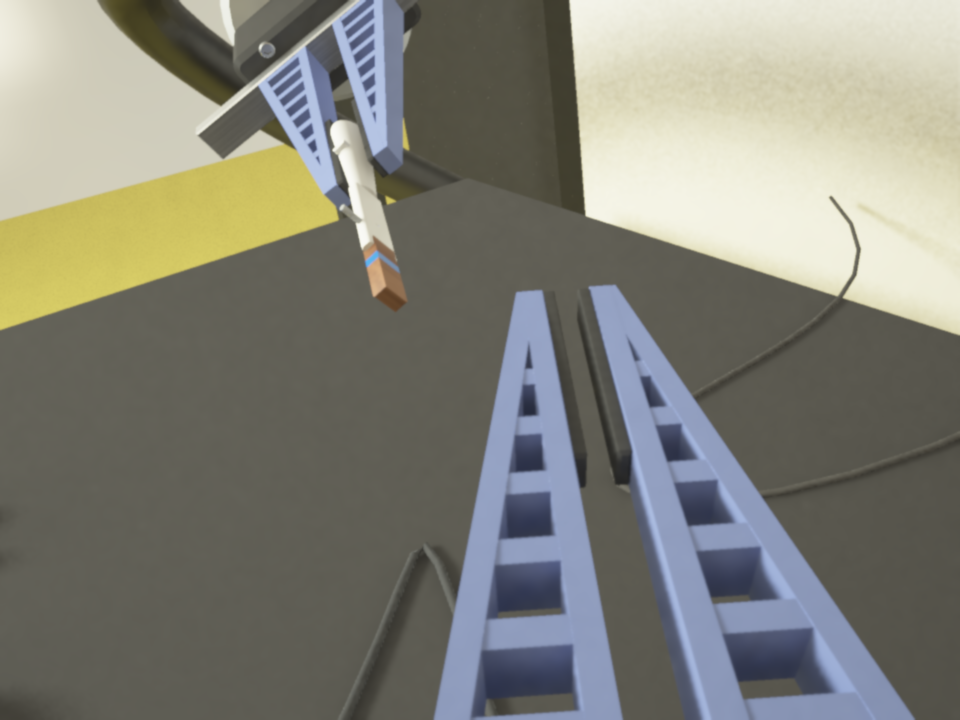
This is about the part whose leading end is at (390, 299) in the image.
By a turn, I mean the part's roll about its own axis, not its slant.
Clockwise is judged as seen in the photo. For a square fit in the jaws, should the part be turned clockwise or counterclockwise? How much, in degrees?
7 deg clockwise
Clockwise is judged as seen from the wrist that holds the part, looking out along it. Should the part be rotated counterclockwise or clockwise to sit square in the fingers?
Counterclockwise
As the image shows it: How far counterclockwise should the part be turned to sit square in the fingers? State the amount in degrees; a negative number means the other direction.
-7
